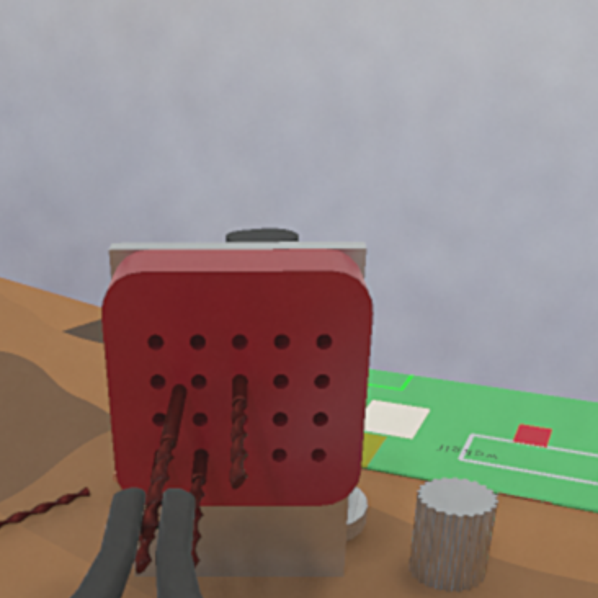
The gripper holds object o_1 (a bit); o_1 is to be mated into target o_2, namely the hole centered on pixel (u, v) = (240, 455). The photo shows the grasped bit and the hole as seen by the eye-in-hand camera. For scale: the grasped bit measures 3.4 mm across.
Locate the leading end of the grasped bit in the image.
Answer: (179, 390)
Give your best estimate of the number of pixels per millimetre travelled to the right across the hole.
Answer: 4.3
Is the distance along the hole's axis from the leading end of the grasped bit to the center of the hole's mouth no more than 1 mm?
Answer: Yes
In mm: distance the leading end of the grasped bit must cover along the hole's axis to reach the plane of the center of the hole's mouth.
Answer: 0 mm
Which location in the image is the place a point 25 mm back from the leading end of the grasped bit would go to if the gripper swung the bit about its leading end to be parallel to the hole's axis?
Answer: (171, 440)
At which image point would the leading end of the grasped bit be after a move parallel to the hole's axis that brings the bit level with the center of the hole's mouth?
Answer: (179, 390)
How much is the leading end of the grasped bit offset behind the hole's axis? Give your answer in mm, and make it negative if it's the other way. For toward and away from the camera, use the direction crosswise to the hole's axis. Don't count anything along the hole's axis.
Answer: -15
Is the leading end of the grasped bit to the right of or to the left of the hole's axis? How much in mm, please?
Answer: 15 mm left
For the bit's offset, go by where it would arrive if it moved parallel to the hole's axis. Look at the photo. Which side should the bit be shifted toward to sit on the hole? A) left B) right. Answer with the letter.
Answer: B
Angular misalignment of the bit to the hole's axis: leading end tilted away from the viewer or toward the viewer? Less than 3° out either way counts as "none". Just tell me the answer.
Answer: none
